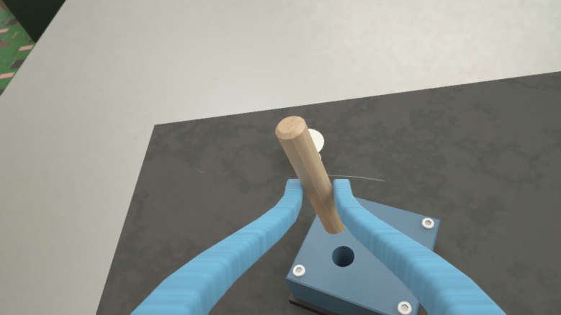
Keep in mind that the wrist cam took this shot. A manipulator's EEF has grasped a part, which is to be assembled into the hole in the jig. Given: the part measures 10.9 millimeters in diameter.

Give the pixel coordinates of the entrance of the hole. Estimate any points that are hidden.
[343, 256]
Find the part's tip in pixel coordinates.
[335, 225]
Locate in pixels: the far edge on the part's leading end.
[334, 218]
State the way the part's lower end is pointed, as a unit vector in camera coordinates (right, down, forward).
[0.27, 0.63, 0.73]
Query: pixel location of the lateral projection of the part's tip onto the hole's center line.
[338, 226]
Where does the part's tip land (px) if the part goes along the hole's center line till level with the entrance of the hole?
[340, 255]
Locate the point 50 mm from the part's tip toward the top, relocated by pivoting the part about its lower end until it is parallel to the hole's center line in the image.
[324, 154]
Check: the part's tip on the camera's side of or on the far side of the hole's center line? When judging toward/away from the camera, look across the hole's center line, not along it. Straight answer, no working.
Far side
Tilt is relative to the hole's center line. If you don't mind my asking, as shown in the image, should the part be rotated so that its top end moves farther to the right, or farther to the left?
Its top end should move 9° farther to the right.
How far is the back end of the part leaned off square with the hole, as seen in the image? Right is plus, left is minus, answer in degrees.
-9°
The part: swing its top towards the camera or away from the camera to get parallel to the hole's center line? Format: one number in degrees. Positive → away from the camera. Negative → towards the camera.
-1
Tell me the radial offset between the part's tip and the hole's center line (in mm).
1.4 mm
